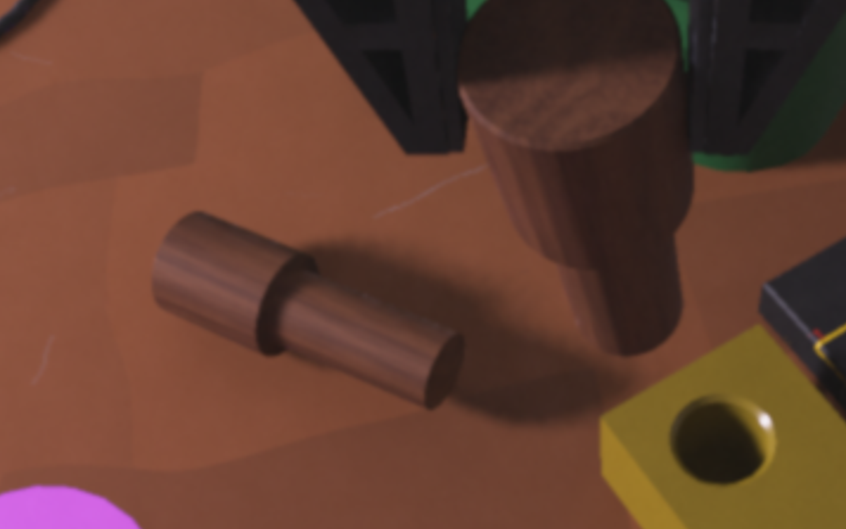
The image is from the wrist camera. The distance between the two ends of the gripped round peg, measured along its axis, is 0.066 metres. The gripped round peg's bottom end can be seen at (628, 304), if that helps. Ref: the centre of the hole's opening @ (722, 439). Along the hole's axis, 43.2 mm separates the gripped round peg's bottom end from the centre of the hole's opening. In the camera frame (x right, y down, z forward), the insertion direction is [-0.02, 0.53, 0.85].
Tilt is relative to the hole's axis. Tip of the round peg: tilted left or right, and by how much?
Right by 4.6°
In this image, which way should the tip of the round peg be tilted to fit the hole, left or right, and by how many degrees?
Left, 4.6 degrees
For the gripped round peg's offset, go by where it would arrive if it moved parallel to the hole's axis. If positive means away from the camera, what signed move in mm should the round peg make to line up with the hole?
+2.7 mm
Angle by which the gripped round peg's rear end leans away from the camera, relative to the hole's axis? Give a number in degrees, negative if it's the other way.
-12.5
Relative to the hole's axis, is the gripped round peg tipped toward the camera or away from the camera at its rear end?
Toward
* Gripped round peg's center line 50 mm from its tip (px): (586, 128)
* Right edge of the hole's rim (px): (769, 443)
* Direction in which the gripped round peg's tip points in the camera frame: [0.08, 0.34, 0.94]
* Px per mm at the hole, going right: 5.6
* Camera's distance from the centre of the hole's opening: 21.8 cm
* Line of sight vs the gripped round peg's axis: 23.3 degrees
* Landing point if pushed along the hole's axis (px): (626, 445)
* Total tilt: 13.3 degrees
